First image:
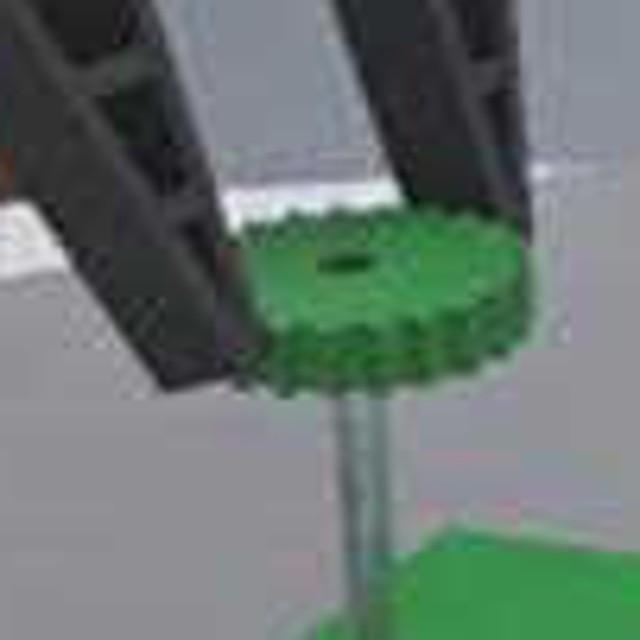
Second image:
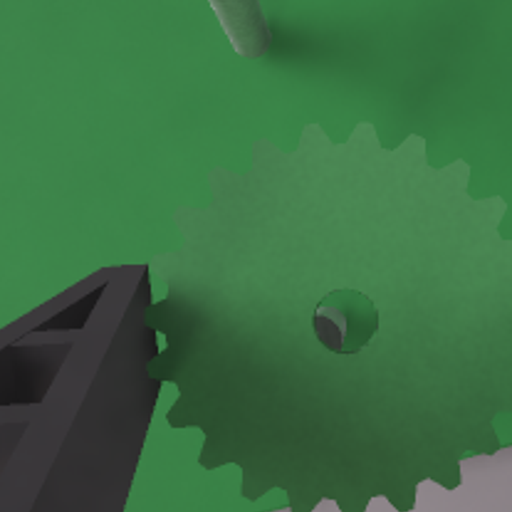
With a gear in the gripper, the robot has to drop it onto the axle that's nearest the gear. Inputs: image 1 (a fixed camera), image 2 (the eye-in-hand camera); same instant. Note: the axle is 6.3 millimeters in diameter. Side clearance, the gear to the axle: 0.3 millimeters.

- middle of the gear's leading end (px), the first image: (350, 332)
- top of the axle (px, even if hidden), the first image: (358, 376)
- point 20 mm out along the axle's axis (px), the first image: (347, 208)
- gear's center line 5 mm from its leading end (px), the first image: (348, 290)
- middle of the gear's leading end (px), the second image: (346, 320)
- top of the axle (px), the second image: (315, 341)
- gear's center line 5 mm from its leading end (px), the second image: (345, 321)
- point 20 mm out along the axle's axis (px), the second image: (308, 352)
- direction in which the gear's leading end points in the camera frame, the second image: [-0.08, 0.01, 1.00]
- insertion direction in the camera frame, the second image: [-0.07, -0.01, 1.00]
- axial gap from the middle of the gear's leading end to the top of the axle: 6.9 mm
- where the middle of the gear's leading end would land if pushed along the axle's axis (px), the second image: (346, 318)
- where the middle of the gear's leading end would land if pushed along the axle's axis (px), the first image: (353, 390)

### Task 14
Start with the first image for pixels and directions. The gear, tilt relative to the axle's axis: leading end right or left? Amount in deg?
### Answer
0°

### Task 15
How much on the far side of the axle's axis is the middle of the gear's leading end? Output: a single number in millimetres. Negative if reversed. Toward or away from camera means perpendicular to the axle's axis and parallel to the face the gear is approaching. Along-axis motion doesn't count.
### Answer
-4.5

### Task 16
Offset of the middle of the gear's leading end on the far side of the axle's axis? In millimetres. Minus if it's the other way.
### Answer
-4.5

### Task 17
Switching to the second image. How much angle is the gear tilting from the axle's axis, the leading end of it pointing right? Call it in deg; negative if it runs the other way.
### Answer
-1

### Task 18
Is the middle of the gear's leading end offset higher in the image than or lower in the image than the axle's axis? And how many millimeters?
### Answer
higher, 2.7 mm

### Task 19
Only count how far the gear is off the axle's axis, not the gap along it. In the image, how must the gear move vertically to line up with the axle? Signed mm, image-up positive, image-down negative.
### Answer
-2.7 mm
